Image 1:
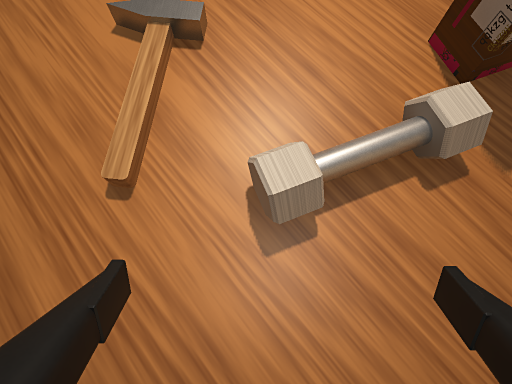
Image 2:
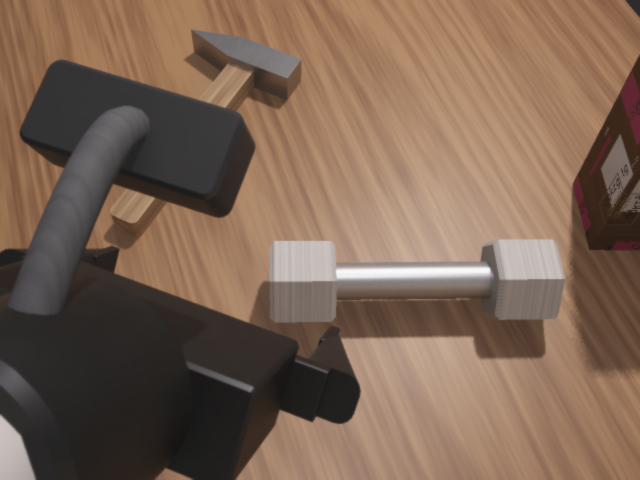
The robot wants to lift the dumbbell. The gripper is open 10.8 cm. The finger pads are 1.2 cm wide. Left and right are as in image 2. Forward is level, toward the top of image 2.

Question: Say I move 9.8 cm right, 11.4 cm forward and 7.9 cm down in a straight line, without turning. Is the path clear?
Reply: Yes.
